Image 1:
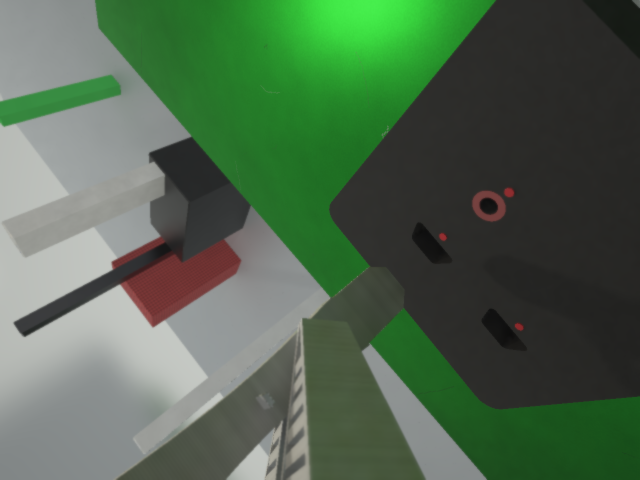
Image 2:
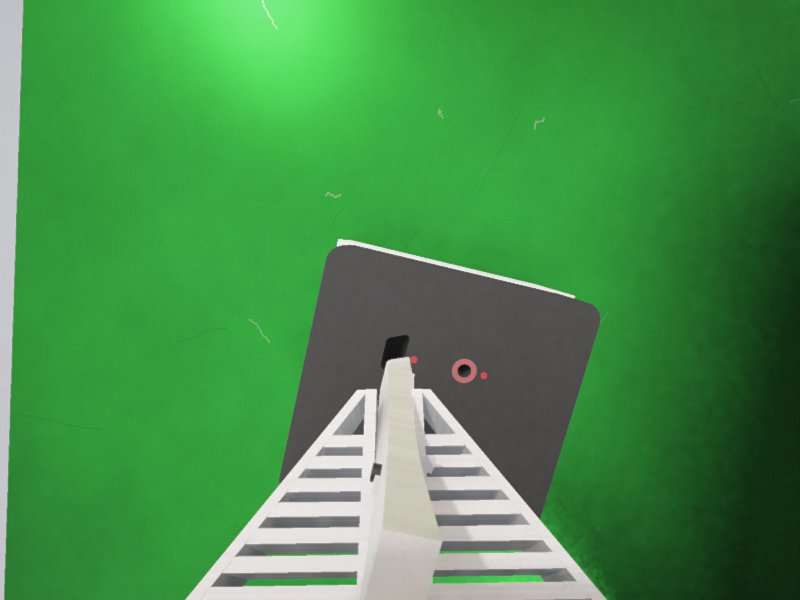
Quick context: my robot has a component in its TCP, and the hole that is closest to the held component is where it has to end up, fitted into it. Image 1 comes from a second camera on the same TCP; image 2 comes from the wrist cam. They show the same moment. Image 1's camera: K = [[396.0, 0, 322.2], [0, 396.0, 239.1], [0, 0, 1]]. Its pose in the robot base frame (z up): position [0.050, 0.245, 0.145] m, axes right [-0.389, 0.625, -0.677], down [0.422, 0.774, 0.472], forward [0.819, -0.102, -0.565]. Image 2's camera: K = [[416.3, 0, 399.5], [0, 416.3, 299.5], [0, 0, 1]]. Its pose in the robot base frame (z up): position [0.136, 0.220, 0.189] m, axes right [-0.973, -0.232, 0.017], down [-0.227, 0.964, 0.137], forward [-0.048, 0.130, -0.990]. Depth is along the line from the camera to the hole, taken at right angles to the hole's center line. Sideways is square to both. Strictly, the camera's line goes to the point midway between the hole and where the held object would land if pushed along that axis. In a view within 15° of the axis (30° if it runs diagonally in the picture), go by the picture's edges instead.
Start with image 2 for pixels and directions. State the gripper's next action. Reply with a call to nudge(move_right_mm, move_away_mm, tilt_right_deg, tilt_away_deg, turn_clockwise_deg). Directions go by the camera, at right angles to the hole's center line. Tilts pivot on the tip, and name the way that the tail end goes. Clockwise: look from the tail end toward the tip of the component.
nudge(0.1, -0.1, 0, 0, 0)
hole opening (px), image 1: [429, 246]
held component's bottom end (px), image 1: [391, 280]
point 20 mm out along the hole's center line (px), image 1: [386, 285]
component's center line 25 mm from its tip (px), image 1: [323, 343]
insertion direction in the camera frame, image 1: [0.68, -0.47, 0.56]
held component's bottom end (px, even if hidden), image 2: [393, 373]
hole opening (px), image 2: [394, 355]
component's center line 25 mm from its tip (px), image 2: [394, 411]
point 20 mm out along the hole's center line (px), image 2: [394, 375]
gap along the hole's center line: 17.5 mm
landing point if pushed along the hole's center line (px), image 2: [393, 355]
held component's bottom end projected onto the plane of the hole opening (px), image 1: [429, 246]
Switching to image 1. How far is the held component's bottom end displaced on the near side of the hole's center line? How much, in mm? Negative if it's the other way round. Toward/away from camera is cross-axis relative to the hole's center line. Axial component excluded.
-0.1
